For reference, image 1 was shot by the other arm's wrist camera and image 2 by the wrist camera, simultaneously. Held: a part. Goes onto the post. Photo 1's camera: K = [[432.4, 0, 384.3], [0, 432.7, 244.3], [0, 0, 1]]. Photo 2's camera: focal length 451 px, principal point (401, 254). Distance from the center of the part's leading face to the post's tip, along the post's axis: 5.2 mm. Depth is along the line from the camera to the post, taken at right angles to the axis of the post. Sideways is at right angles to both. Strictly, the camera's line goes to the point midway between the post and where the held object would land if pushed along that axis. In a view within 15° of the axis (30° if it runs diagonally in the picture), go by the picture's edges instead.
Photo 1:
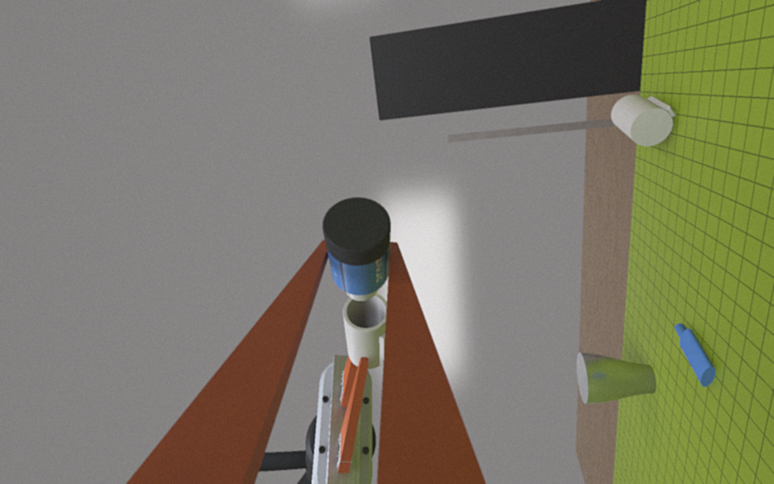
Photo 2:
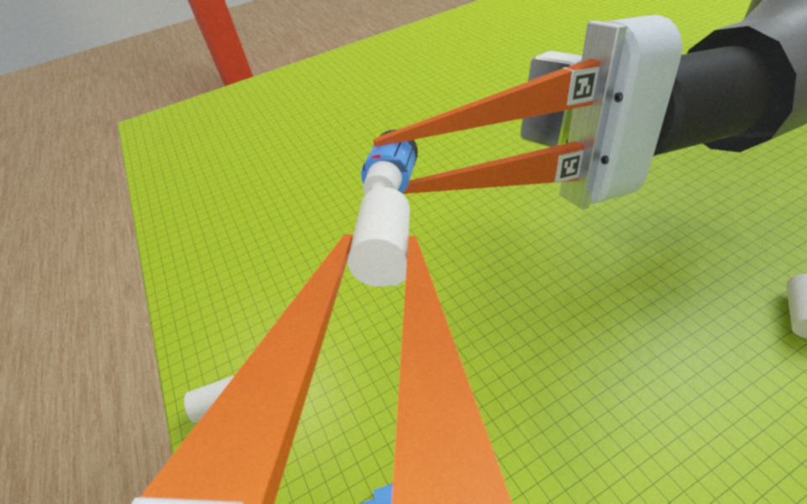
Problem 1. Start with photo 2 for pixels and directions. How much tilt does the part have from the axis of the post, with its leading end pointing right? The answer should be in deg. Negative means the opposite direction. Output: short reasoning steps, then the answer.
Leading end at (385, 209)
30 mm back along its center line: (379, 251)
If it were straight, that would be at (369, 250)
The difference has a component of 9.2 px right
At about 2.81 px/mm, that's 9.2 / 2.81 = 3.3 mm
Its rear end leans asin(3.3 / 30) = 6° that way, so its leading end points left
So: -6

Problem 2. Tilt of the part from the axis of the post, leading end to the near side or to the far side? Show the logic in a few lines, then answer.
If it were straight, the part would be seen about 32° from end-on
It's seen about 30° from end-on
Its rear end leans 32 - 30 = 2° to the near side, so its leading end points to the far side
So: far side

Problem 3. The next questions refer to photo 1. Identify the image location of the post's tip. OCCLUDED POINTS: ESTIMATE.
(362, 294)

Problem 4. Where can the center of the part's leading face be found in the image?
(366, 310)

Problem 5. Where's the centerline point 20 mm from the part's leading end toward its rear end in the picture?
(367, 333)

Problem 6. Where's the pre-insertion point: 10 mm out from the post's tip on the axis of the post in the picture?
(363, 304)

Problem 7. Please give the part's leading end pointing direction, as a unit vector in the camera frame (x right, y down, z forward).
[0.00, -0.64, -0.76]

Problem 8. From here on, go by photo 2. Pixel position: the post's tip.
(375, 199)

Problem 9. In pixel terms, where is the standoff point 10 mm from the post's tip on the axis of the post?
(370, 211)

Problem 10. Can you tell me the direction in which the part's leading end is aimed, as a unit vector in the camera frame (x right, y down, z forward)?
[0.04, -0.58, 0.81]

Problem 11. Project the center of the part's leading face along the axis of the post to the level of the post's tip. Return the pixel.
(387, 203)

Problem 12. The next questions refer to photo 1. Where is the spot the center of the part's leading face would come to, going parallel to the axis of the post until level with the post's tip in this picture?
(365, 305)

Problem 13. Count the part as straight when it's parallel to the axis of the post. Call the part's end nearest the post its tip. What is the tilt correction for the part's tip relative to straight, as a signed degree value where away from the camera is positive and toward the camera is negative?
-7°

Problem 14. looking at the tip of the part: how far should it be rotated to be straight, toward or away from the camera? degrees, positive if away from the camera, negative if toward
-7°
